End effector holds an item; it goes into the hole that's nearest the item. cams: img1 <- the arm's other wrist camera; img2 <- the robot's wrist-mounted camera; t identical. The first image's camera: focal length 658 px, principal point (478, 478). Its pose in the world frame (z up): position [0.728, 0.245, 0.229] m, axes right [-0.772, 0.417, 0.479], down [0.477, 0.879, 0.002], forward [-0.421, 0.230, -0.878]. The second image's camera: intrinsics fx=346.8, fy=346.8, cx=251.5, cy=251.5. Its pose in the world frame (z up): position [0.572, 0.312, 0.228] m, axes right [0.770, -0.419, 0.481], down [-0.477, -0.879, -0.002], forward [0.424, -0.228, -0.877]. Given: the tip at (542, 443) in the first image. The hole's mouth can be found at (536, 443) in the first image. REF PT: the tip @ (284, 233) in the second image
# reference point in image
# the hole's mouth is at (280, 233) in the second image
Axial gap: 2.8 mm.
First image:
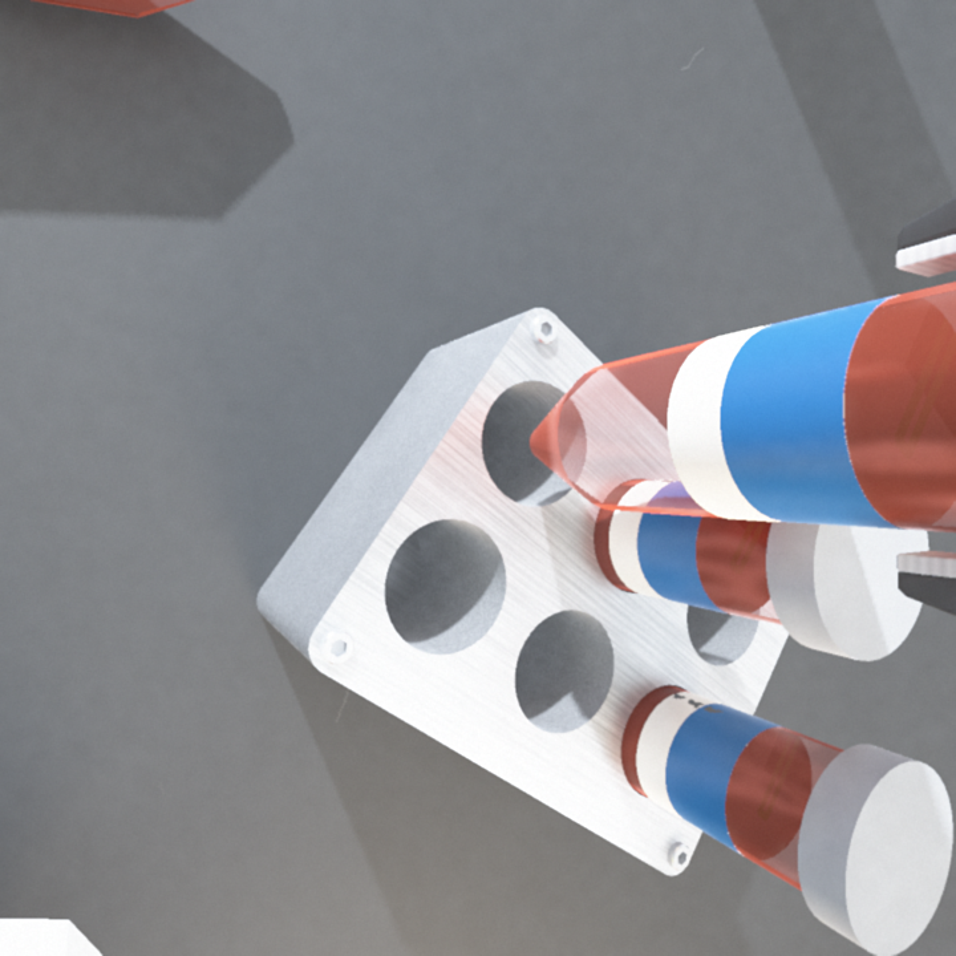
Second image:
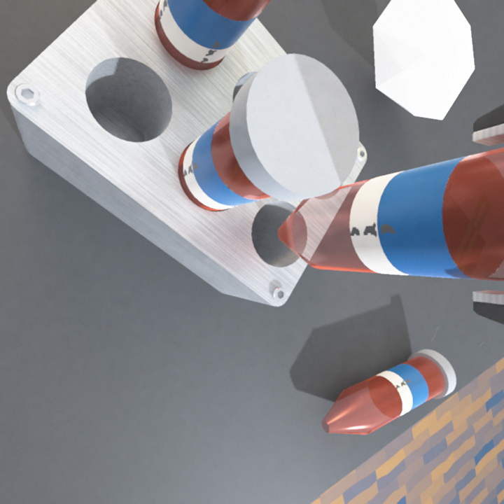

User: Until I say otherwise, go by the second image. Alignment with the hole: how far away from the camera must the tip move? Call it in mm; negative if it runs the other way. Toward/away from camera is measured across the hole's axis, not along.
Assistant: -0.1

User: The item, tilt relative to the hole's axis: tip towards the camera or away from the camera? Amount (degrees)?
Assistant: Away, 0.1 deg

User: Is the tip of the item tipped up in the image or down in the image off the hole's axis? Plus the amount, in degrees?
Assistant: Up, 0.1 deg
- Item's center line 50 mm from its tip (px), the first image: (719, 428)
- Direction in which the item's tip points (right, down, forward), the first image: [-0.48, 0.00, 0.88]
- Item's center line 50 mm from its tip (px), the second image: (377, 225)
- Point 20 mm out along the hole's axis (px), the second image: (309, 231)
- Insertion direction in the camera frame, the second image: [-0.48, 0.00, 0.88]
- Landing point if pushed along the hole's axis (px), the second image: (280, 233)
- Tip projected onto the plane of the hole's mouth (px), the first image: (536, 443)
